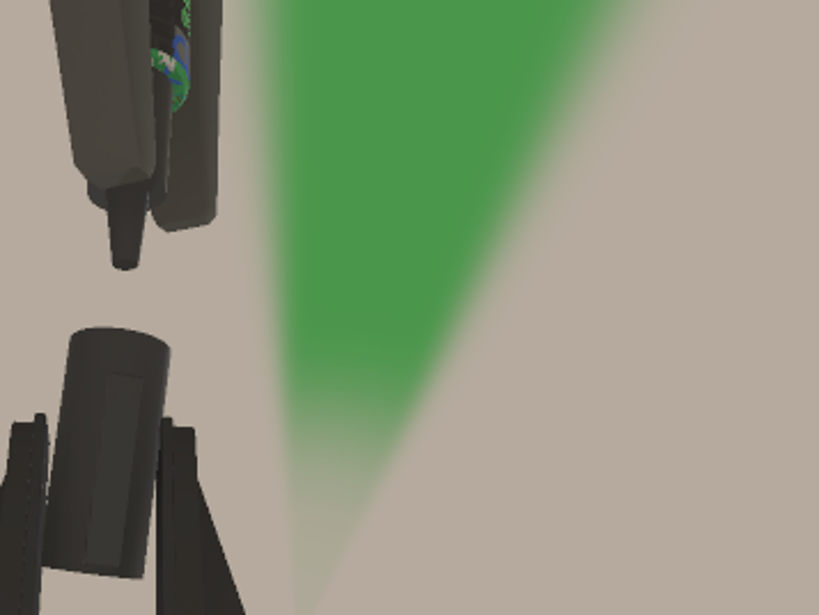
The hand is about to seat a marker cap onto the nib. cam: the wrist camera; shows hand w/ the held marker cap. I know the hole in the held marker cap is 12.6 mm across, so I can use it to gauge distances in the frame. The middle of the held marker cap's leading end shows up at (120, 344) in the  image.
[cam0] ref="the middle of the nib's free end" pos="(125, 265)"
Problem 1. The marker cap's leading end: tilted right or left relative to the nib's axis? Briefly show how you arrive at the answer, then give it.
Leading end at (120, 344)
30 mm back along its center line: (94, 539)
If it were straight, that would be at (115, 541)
The difference has a component of 20.8 px left
At about 6.76 px/mm, that's 20.8 / 6.76 = 3.1 mm
Its back end leans asin(3.1 / 30) = 6° that way, so its leading end points right
Final answer: Right

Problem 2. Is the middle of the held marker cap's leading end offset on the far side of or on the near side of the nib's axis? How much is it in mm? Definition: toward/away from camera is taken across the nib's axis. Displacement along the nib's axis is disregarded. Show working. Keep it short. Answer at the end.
Leading end at (120, 344), nib at (125, 265)
Gap along the axis ≈ 6.4 mm
Pushed straight on, it lands at (121, 303)
Its miss has a component of 38.6 px to the far side
Scale that way ≈ 2.66 px/mm
Offset = 38.6 / 2.66 = 14.5 mm
Final answer: Far side, 14.5 mm
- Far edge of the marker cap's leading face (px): (120, 358)
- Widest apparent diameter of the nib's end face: 27 px
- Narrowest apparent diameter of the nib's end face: 11 px
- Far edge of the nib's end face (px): (125, 270)
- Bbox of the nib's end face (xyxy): [112, 259, 138, 270]
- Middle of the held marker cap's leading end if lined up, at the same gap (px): (124, 311)
